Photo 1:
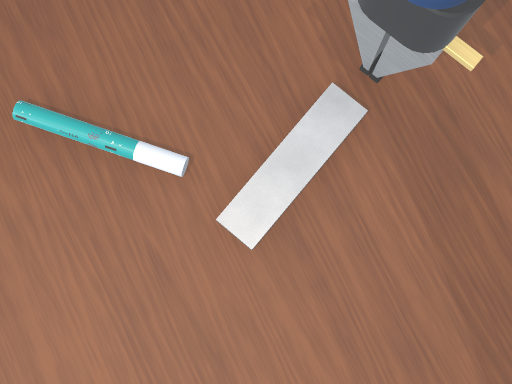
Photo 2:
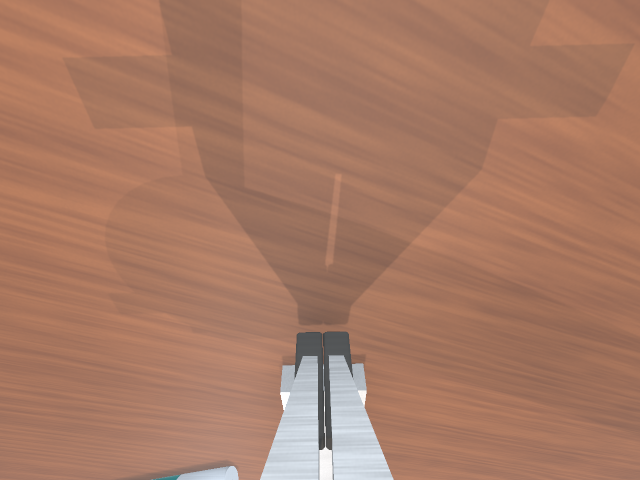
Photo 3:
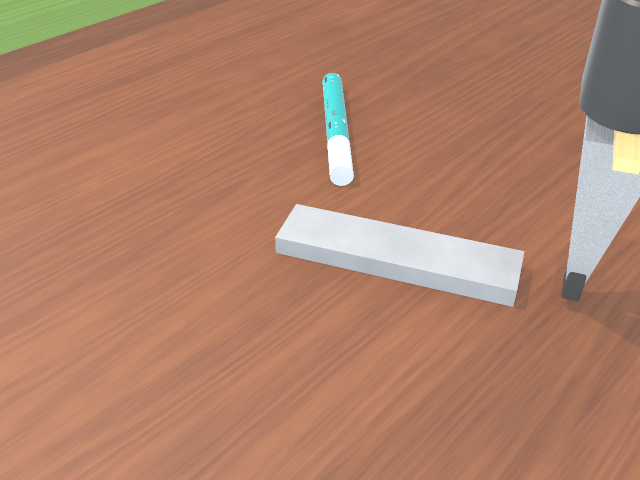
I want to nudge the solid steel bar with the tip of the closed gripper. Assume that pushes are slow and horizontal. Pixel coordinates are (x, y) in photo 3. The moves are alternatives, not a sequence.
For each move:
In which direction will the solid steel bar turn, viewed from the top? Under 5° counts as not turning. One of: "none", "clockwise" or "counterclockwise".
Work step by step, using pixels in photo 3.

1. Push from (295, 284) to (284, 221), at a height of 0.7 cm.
Center of mass: (397, 252)
Looking along the push, its line passes 6.3 cm left of the center of mass.
Pushing on the left turns it clockwise.
Answer: clockwise

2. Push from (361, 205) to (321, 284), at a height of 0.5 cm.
Center of mass: (397, 252)
Looking along the push, its line passes 3.4 cm right of the center of mass.
Pushing on the right turns it counterclockwise.
Answer: counterclockwise

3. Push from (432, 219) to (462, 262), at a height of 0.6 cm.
Center of mass: (397, 252)
Looking along the push, its line passes 3.3 cm left of the center of mass.
Pushing on the left turns it clockwise.
Answer: clockwise

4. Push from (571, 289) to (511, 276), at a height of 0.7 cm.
Center of mass: (397, 252)
The line of the push goes through the center of mass.
That leaves almost no lever to turn it.
Answer: none

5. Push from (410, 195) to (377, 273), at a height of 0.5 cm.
Center of mass: (397, 252)
Looking along the push, its line passes 0.7 cm right of the center of mass.
Pushing on the right turns it counterclockwise.
Answer: counterclockwise
